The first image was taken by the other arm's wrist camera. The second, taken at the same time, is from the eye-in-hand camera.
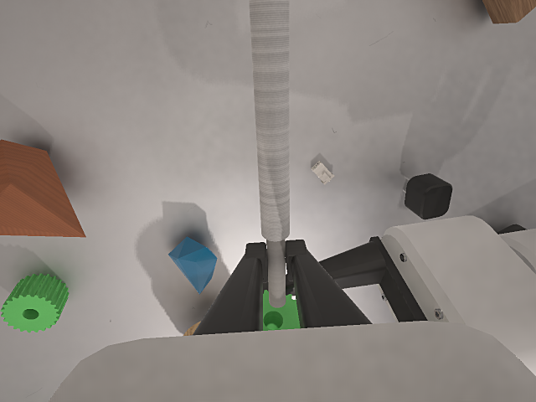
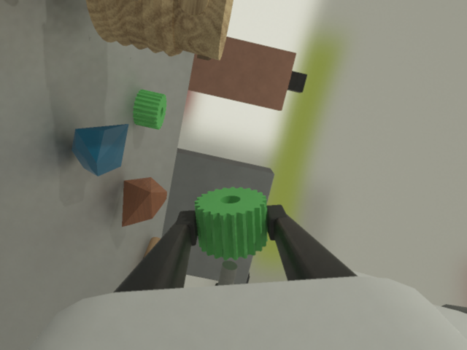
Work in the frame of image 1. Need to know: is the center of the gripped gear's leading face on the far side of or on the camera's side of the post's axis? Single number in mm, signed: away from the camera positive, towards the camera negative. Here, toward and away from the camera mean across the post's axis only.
0.4

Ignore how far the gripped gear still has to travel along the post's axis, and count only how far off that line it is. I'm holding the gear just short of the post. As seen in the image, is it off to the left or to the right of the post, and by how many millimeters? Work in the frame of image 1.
To the left, 2.3 mm

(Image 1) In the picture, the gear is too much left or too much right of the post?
Too much left

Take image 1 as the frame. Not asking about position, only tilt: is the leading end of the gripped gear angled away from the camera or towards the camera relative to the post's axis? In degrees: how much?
14° towards

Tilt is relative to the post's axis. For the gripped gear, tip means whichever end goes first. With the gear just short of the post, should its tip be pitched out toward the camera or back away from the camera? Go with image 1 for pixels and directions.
Back away from the camera
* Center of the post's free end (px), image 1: (277, 301)
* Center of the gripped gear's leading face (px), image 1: (273, 320)
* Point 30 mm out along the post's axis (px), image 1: (278, 342)
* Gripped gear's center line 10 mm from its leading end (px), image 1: (273, 329)
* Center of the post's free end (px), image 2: (229, 265)
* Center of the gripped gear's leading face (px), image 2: (233, 240)
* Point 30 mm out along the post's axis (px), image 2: (241, 213)
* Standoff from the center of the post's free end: 13.6 mm
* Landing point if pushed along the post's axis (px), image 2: (228, 262)
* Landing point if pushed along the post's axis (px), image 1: (272, 300)

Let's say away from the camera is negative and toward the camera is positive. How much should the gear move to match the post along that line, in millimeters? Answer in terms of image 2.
+2.1 mm

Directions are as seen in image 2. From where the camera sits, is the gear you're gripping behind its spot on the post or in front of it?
Behind

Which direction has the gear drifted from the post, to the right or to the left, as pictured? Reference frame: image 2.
It has drifted to the left.

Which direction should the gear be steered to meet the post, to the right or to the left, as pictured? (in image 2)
It should be steered to the right.
